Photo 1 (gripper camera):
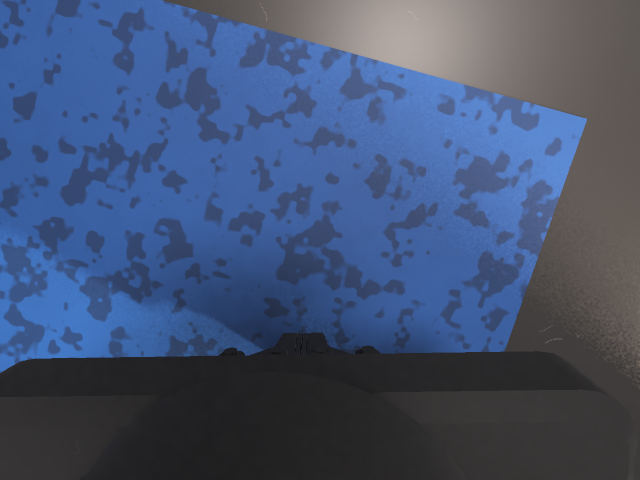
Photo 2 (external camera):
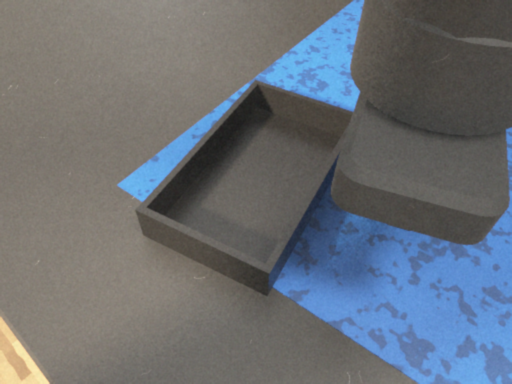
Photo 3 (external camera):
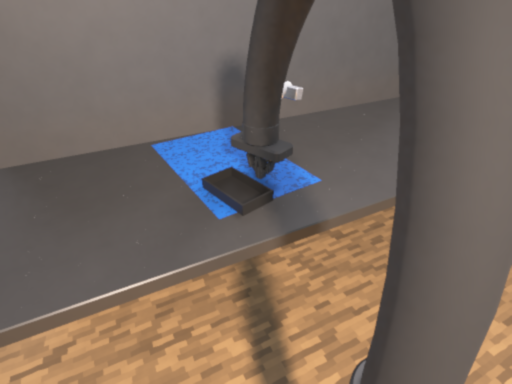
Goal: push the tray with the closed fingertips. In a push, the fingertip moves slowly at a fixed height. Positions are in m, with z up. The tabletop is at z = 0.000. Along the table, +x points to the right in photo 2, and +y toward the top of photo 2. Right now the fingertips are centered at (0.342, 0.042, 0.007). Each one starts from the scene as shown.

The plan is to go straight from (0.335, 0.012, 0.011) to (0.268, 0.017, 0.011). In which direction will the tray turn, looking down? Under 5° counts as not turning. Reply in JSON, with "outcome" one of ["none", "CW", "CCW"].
{"outcome": "CW"}

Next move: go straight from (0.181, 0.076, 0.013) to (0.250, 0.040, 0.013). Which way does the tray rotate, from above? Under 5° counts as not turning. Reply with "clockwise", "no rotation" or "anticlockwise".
anticlockwise

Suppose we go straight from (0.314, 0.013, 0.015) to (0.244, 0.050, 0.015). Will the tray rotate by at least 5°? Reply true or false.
true

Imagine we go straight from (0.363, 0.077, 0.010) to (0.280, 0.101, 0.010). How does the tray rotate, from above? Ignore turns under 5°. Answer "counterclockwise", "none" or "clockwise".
counterclockwise

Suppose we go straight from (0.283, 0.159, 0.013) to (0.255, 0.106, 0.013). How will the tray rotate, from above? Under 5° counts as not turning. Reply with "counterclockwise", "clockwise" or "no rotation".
counterclockwise

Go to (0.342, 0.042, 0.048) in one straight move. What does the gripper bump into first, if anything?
Nothing

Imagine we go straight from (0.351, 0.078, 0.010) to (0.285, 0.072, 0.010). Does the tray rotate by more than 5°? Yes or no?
Yes

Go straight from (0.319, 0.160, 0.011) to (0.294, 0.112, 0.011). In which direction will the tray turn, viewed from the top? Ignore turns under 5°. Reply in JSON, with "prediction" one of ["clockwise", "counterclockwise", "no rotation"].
{"prediction": "no rotation"}

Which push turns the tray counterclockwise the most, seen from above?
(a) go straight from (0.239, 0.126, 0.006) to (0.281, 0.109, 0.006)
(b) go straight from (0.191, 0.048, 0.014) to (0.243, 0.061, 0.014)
(b)
